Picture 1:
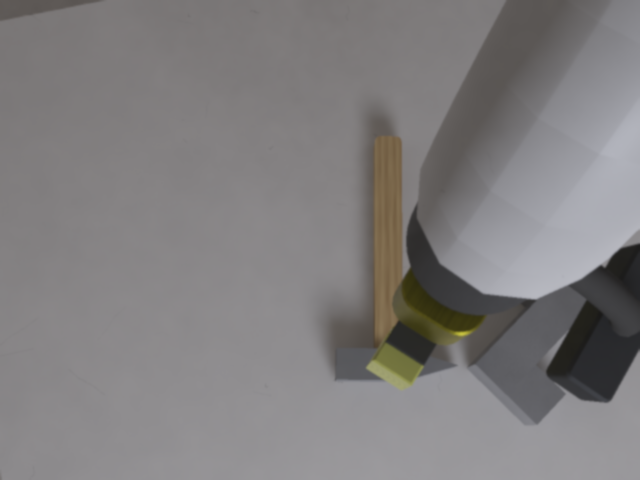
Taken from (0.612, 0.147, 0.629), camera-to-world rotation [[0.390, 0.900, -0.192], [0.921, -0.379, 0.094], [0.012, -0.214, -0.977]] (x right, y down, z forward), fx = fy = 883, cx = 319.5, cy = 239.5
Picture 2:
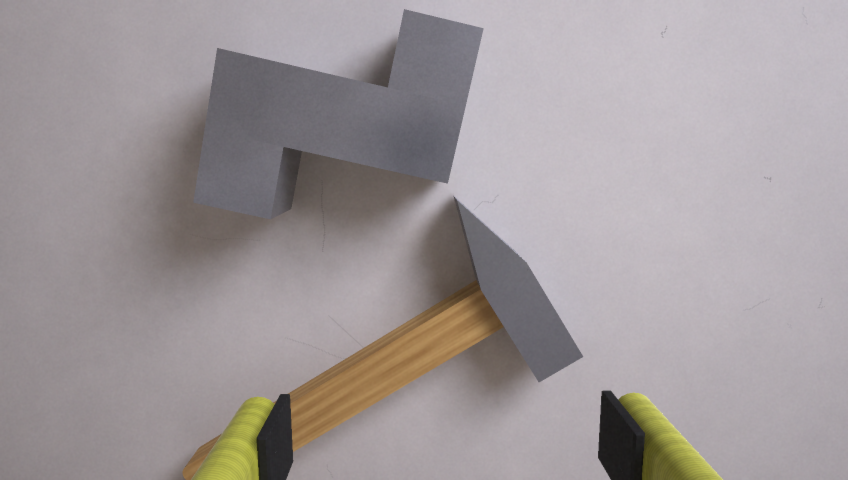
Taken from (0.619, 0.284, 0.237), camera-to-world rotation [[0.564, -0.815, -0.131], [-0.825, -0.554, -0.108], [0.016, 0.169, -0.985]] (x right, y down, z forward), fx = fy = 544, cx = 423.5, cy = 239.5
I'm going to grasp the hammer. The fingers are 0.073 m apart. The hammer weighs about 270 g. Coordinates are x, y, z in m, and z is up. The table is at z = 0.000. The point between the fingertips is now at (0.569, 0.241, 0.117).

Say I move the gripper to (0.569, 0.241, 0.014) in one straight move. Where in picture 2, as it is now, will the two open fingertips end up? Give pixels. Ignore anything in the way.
(346, 303) and (518, 302)

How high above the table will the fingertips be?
0.014 m

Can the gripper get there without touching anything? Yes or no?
No
